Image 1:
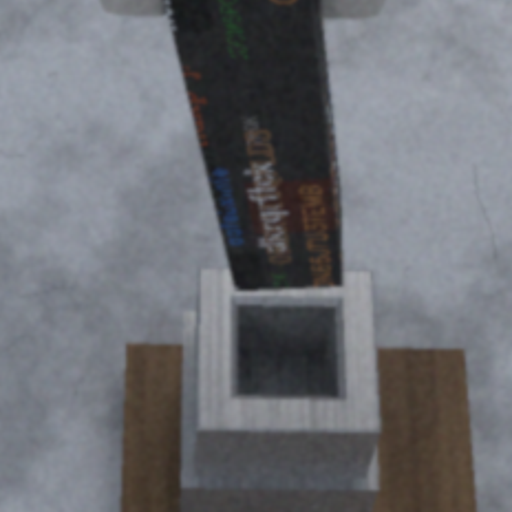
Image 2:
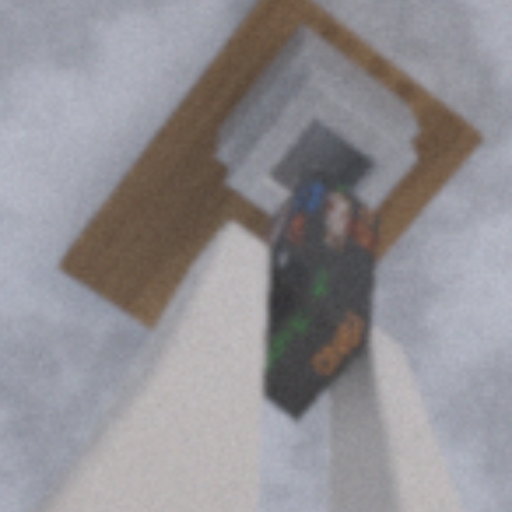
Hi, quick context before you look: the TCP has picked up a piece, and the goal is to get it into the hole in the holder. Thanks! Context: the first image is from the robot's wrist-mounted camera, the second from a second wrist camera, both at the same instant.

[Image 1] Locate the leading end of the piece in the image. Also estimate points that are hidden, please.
(289, 246)
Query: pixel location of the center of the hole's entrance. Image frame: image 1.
(287, 347)
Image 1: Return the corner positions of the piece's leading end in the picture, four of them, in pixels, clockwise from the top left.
(243, 209), (334, 204), (336, 284), (243, 288)
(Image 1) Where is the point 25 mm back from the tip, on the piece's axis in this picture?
(271, 140)
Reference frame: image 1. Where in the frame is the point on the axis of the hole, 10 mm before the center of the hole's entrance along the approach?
(292, 317)
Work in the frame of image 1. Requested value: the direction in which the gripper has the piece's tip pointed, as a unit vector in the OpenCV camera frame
[0.11, 0.47, 0.87]
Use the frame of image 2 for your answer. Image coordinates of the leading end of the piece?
(322, 218)
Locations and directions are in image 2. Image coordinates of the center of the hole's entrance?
(322, 171)
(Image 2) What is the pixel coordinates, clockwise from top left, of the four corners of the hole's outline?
(315, 120), (375, 165), (328, 221), (268, 178)
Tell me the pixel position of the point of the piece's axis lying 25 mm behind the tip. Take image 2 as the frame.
(311, 259)
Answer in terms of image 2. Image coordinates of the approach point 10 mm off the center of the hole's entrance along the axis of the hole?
(324, 188)
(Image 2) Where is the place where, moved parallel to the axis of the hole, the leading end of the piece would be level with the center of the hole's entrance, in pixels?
(315, 165)
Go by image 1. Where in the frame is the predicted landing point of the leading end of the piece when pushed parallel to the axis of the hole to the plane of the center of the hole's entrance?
(274, 344)
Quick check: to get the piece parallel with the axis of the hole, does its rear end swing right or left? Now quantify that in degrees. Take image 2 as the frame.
6° right
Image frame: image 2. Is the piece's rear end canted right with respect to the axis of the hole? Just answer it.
no
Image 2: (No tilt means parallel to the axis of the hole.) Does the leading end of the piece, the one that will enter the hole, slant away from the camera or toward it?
away
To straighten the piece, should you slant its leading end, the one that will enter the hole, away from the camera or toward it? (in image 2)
toward
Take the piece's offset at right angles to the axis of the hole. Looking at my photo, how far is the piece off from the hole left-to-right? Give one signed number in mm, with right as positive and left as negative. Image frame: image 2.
-1 mm
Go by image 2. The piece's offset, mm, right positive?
-1 mm
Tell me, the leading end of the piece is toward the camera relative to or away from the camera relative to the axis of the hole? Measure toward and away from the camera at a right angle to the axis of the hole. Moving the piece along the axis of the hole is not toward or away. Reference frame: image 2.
toward
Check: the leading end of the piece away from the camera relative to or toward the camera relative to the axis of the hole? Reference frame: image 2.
toward
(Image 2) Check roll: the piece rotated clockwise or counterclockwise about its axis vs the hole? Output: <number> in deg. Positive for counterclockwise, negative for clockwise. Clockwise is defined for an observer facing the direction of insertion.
-1
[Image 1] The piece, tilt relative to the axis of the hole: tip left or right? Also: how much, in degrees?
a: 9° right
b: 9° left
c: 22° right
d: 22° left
a
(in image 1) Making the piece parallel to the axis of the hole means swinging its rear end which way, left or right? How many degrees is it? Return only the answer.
9° right
